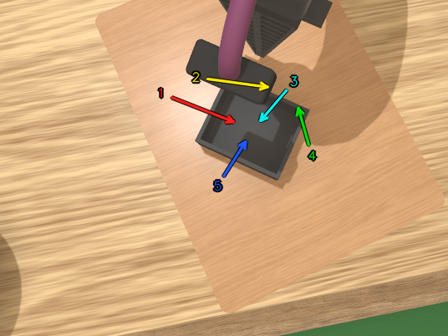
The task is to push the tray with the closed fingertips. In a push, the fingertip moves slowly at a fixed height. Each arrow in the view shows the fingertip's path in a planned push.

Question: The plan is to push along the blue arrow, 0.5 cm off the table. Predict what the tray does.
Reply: It slides along with almost no turn.
